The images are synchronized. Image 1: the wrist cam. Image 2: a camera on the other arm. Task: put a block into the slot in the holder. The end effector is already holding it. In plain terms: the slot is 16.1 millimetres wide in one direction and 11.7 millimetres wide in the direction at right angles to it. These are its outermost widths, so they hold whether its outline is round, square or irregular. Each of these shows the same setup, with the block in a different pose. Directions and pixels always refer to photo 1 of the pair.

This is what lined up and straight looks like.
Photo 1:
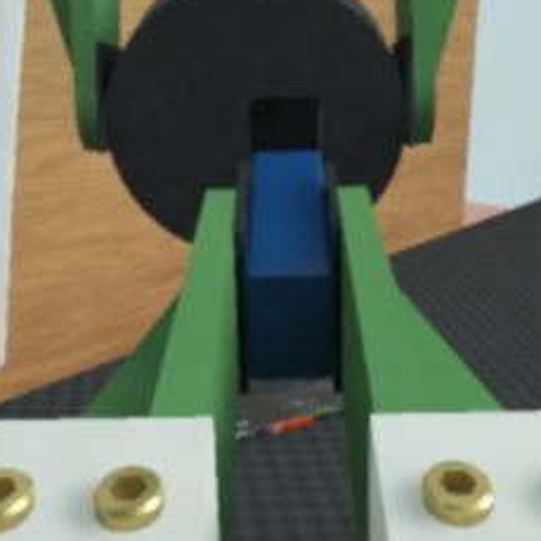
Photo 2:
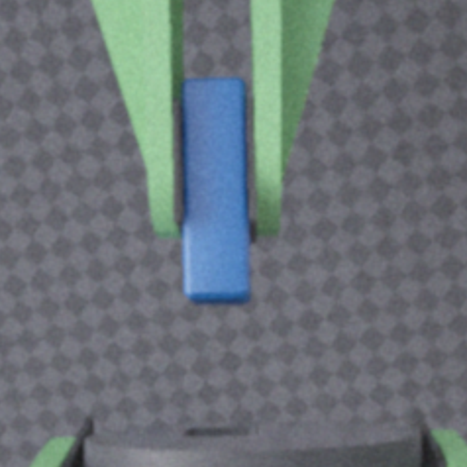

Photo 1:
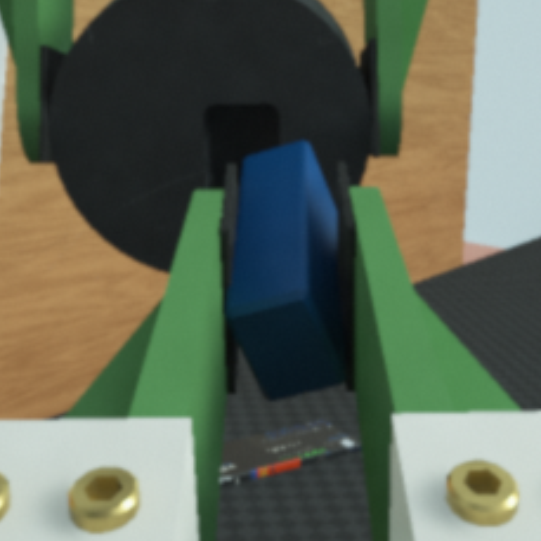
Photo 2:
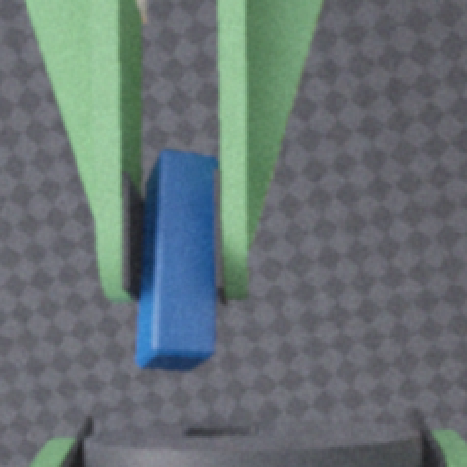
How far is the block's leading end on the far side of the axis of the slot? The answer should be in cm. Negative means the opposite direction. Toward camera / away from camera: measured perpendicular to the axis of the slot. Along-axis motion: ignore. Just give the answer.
0.08
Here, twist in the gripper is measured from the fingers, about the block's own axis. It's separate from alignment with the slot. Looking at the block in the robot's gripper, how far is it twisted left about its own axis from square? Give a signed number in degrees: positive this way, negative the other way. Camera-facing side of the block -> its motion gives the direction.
19
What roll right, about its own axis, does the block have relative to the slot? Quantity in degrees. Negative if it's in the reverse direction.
-19
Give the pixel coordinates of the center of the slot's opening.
[242, 153]
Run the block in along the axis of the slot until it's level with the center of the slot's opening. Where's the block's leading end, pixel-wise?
[290, 160]

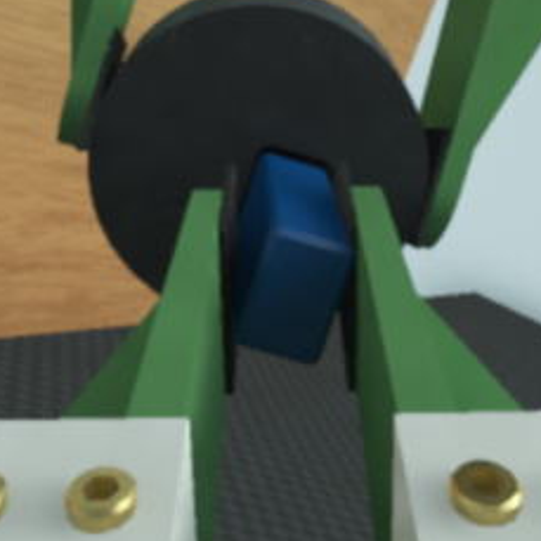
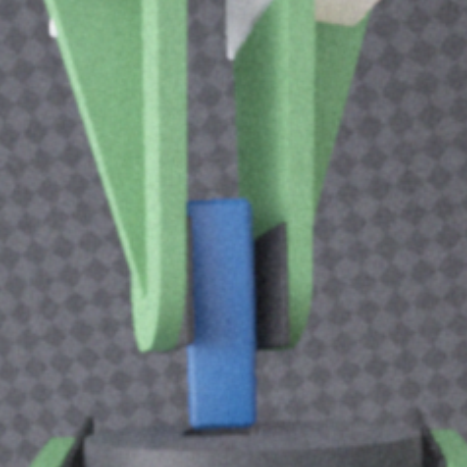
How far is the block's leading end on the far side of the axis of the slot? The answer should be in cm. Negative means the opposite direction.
-0.02
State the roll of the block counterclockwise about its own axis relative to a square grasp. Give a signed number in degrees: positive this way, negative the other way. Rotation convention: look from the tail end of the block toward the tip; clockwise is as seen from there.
-19
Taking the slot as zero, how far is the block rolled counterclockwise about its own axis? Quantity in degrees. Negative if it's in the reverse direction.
-1
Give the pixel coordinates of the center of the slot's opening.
[282, 202]
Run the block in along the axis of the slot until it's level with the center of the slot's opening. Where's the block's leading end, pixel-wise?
[278, 201]

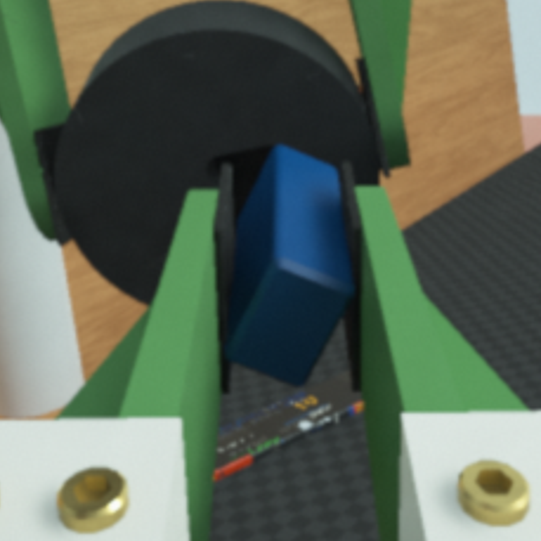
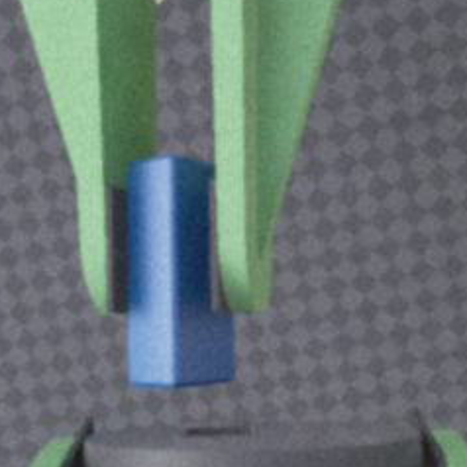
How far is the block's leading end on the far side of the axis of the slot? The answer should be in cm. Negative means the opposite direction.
-0.41
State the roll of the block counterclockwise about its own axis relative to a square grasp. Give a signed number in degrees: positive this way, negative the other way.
-26
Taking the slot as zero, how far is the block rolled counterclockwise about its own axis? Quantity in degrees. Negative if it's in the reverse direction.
-37
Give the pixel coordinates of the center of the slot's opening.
[254, 197]
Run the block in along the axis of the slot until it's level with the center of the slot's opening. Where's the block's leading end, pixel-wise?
[285, 172]

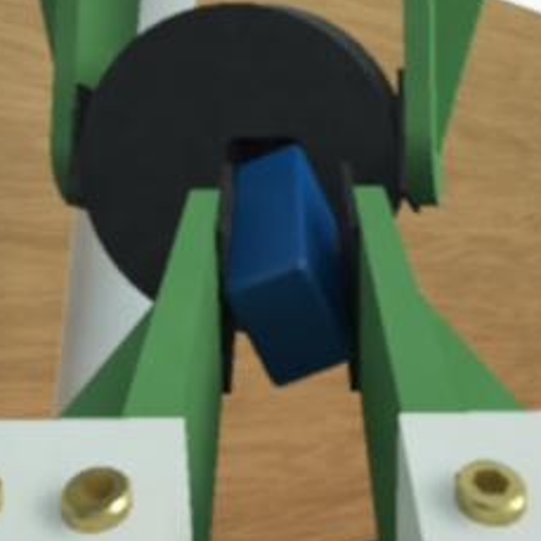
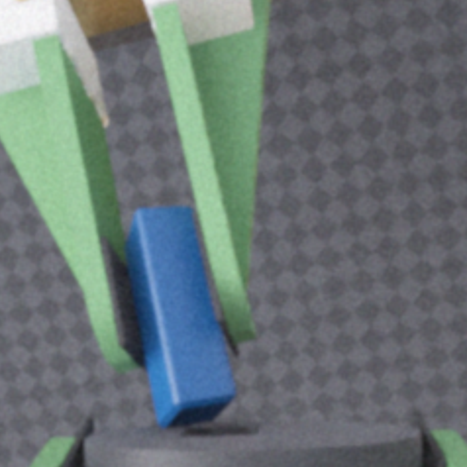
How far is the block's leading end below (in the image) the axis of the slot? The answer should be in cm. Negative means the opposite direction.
0.00
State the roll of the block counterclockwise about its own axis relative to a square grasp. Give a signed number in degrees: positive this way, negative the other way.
23
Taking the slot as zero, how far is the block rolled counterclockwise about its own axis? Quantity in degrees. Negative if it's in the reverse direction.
19
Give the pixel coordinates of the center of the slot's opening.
[265, 191]
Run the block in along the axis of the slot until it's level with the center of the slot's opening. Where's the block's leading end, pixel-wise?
[290, 192]

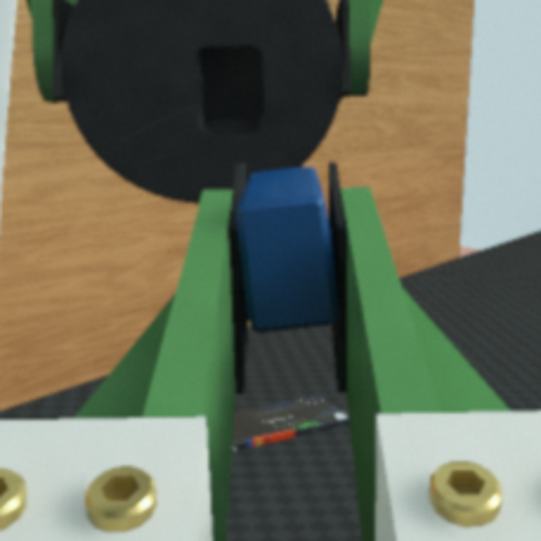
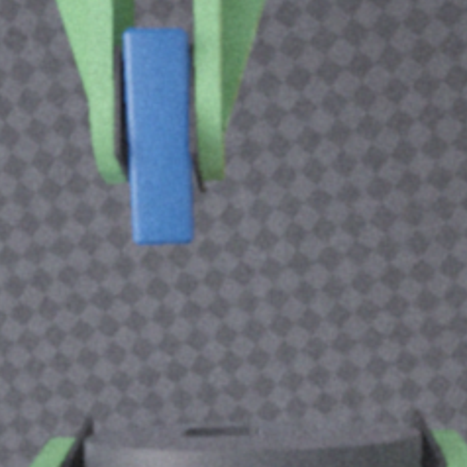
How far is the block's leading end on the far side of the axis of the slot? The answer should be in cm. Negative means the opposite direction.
0.94
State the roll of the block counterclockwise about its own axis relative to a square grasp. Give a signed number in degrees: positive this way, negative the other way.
6
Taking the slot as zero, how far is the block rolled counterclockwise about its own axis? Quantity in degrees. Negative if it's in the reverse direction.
6
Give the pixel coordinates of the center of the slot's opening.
[230, 90]
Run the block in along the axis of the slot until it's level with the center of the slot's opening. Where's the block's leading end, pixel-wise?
[286, 145]
